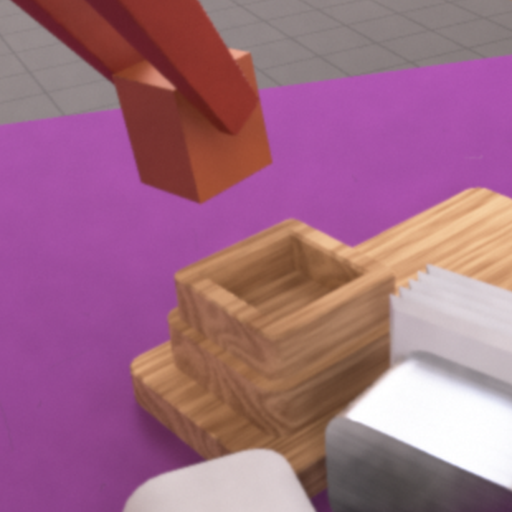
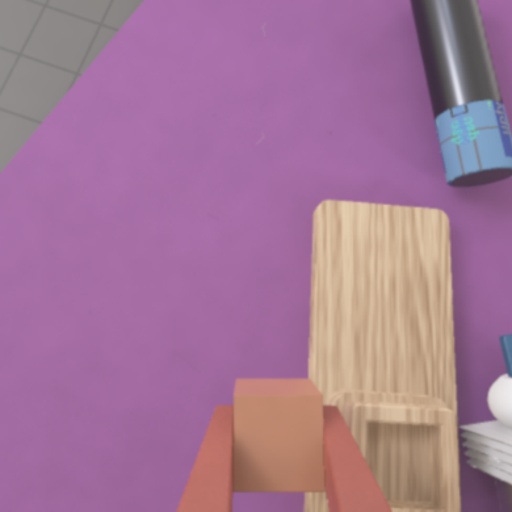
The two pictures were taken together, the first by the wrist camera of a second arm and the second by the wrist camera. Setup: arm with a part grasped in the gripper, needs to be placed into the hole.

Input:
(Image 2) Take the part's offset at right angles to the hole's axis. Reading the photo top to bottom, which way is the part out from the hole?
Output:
Toward the top

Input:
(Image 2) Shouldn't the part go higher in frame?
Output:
No

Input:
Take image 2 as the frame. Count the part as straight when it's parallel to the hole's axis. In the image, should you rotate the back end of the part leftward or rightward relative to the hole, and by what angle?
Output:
Rightward, 5°

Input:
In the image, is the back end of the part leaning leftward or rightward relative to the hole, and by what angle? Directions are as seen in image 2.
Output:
Leftward, 5°

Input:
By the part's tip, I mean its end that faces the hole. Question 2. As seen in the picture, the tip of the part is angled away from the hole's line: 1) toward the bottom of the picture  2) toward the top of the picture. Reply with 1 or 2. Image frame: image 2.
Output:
2

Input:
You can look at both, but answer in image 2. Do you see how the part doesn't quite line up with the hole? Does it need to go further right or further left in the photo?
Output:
It needs to go further right.

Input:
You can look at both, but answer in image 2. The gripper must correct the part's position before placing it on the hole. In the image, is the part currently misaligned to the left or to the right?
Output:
To the left

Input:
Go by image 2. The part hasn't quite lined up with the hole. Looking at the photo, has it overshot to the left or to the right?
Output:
It has overshot to the left.

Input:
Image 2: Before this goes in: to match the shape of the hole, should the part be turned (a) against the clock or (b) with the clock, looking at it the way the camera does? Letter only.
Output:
b
